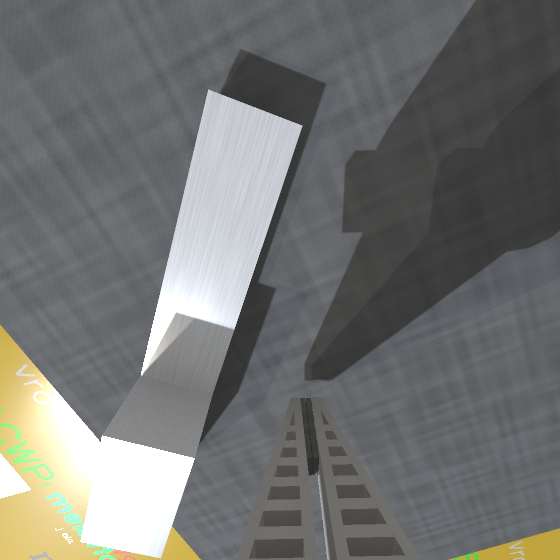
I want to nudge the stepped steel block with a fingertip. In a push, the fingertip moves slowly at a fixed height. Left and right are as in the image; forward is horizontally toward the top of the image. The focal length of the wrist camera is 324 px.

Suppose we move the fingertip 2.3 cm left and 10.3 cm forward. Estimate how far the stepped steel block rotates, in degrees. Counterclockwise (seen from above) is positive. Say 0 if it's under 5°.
11

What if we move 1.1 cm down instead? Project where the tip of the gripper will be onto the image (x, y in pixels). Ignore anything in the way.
(303, 389)
